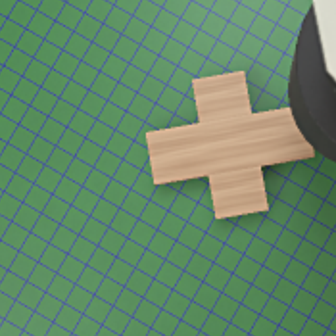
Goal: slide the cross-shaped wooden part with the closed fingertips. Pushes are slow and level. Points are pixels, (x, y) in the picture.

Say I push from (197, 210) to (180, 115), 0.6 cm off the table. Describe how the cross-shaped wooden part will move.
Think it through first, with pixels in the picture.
In the picture, it goes mostly up.
The center of mass is at (230, 145).
The push's line passes left of the center of mass.
Pushing up, left of the center of mass, turns it clockwise.
Answer: It slides, and turns clockwise by about 40° (seen from above).
